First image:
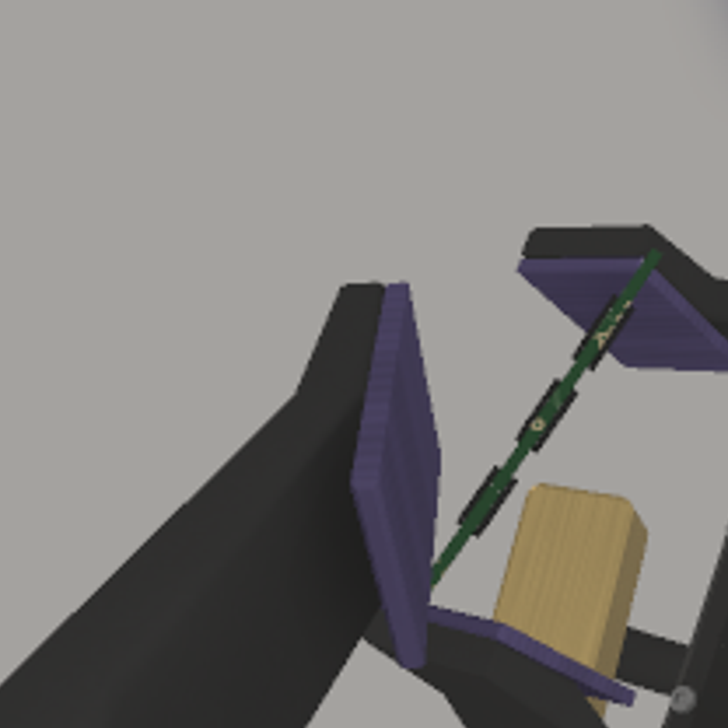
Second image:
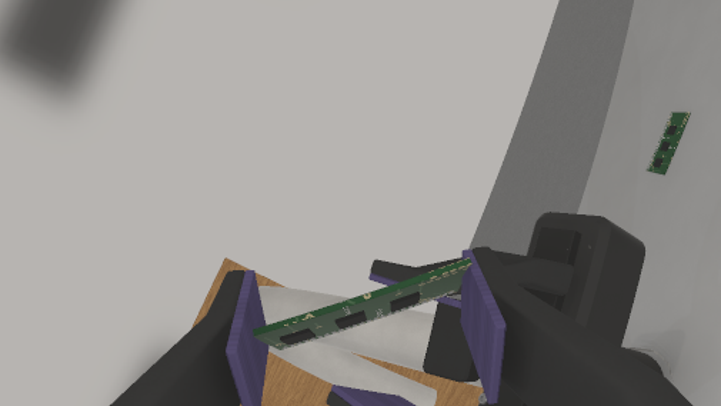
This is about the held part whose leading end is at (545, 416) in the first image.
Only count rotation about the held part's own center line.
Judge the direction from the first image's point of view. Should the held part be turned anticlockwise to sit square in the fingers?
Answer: Yes
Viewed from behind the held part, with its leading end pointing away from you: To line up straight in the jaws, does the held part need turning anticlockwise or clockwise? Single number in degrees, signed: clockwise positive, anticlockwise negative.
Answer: 13
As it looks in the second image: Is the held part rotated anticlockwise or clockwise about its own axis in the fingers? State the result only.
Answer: Anticlockwise
